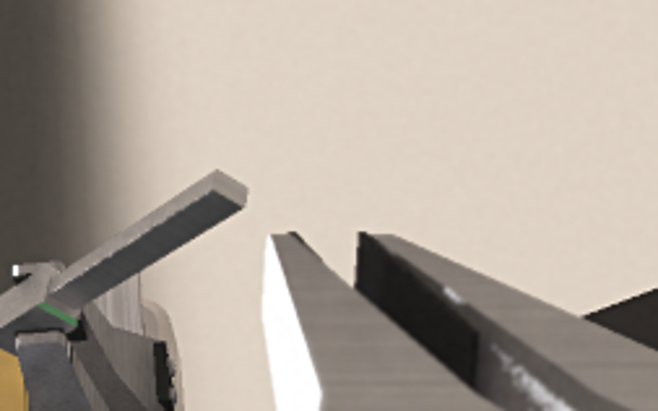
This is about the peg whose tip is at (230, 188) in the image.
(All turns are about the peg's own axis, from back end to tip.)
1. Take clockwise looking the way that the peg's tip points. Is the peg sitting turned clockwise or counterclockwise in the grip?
Counterclockwise
